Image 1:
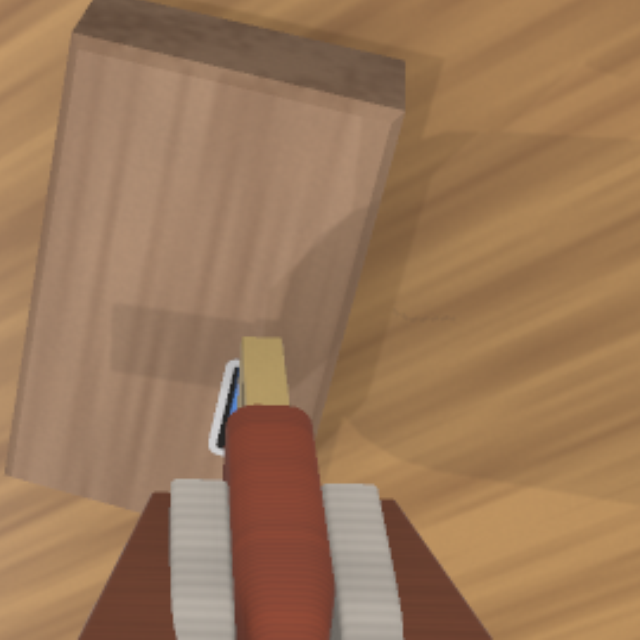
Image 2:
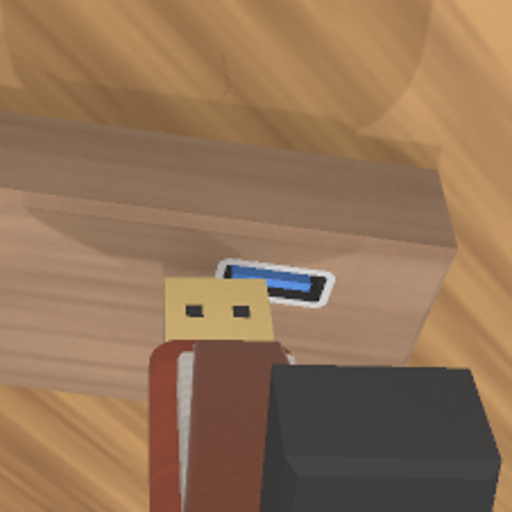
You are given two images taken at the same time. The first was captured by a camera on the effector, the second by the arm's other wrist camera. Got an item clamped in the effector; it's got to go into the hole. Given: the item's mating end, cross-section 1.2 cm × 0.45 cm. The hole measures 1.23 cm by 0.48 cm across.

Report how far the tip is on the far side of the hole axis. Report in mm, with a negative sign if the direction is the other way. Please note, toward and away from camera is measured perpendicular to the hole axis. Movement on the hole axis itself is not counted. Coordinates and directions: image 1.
-7.3

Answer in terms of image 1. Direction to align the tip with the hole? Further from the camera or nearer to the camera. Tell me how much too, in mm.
Further, 7.3 mm

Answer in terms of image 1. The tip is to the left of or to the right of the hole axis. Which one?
Right

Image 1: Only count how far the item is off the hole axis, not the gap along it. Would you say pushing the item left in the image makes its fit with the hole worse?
No

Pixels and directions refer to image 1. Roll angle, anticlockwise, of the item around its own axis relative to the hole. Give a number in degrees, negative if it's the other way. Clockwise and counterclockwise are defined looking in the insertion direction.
8

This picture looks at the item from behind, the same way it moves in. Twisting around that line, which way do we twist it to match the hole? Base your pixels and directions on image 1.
Clockwise.

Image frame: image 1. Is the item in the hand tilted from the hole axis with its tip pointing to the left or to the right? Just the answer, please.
Left
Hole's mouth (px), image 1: x=245, y=412
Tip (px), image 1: x=258, y=379
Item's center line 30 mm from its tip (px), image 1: x=279, y=613
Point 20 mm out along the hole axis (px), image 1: x=220, y=548
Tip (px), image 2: x=214, y=291
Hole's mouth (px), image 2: x=273, y=283
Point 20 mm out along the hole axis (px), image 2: x=286, y=439
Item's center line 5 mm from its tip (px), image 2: x=216, y=322
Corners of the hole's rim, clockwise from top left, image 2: x=226, y=263, x=328, y=276, x=318, y=302, x=219, y=289
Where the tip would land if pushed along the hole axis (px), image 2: x=213, y=273
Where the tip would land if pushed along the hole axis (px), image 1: x=261, y=363

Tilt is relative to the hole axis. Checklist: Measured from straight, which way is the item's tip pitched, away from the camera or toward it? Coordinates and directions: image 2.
The tip is pitched 10° away from the camera.

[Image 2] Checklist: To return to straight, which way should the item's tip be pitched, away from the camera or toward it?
The tip should be pitched 10° toward the camera.
